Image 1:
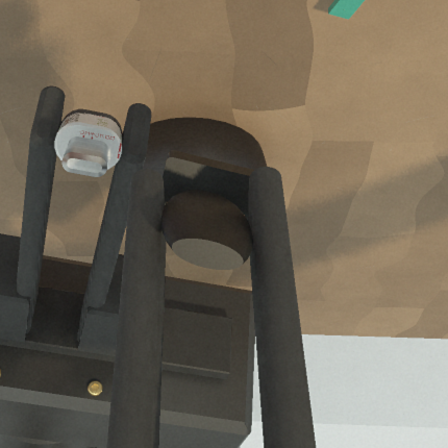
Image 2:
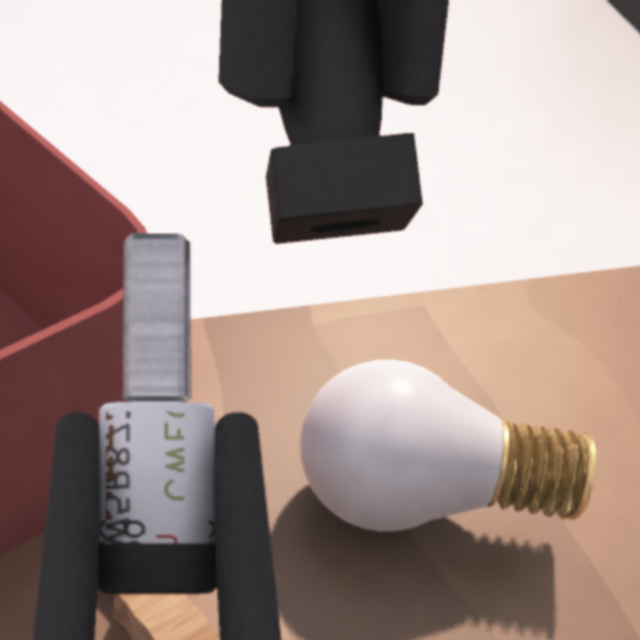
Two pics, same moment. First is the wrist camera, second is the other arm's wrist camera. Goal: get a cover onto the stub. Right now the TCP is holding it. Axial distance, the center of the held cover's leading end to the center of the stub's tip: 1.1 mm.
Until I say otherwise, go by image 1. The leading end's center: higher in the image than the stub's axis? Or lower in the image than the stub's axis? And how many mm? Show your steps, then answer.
Leading end at (206, 192), stub at (84, 165)
Gap along the axis ≈ 1.1 mm
Pushed straight on, it lands at (205, 191)
Its miss has a component of 28.0 px down in the image
Scale that way ≈ 4.65 px/mm
Offset = 28.0 / 4.65 = 6.0 mm
=> Lower, 6.0 mm
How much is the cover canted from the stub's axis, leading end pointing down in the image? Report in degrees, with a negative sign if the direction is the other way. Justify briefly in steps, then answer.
Leading end at (206, 192)
30 mm back along its center line: (207, 224)
If it were straight, that would be at (223, 228)
The difference has a component of 3.7 px up in the image
At about 5.46 px/mm, that's 3.7 / 5.46 = 0.7 mm
Its tail end leans asin(0.7 / 30) = 1° that way, so its leading end points down in the image
=> +1
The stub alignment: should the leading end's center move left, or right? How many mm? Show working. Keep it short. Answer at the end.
Leading end at (206, 192), stub at (84, 165)
Gap along the axis ≈ 1.1 mm
Pushed straight on, it lands at (205, 191)
Its miss has a component of 121.0 px right
Scale that way ≈ 4.75 px/mm
Offset = 121.0 / 4.75 = 25.5 mm
=> Left, 25.5 mm
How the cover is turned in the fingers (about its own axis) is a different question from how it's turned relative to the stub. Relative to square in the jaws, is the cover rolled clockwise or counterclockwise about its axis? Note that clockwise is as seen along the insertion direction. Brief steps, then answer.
Across its leading end, its midline runs from (161, 181) to (251, 203)
Square in the fingers, that would run from (160, 193) to (252, 191)
So it's rolled about 15° clockwise
=> Clockwise
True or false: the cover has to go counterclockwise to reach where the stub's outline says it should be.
True.
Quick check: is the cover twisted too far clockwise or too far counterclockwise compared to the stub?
clockwise
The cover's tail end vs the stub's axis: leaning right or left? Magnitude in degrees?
Left, 6 degrees
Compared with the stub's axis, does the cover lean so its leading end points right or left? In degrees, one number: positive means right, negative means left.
+6
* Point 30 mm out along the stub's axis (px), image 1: (77, 197)
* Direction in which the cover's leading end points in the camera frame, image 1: [-0.01, -0.16, 0.99]
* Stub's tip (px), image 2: (157, 234)
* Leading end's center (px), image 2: (345, 226)
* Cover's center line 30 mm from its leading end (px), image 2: (320, 18)
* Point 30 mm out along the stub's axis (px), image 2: (157, 27)
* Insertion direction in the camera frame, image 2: [0.00, 1.00, -0.09]
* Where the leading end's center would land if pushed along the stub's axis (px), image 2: (345, 233)
